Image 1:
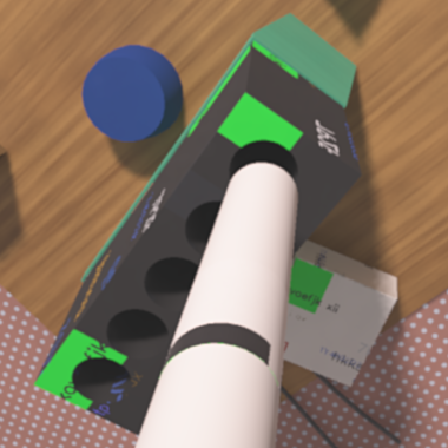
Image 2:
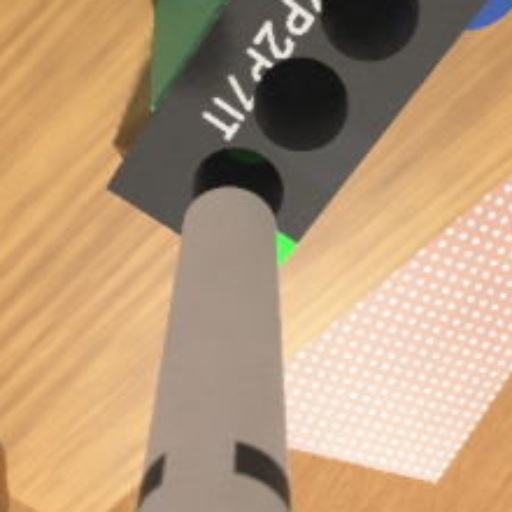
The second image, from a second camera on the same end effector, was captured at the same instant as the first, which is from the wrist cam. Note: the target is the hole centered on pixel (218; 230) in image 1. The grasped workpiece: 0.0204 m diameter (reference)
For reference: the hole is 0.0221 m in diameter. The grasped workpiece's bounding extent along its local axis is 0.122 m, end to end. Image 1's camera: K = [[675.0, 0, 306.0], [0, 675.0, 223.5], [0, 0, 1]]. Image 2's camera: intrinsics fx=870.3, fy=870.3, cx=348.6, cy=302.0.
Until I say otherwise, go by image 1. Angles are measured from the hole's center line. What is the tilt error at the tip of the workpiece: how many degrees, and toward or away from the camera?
2.8° away from the camera

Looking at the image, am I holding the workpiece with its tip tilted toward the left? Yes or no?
No

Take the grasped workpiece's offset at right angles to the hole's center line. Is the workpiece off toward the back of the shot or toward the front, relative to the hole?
Toward the front

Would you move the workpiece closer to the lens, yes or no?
No

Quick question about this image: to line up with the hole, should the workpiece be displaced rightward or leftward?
It should be displaced leftward.
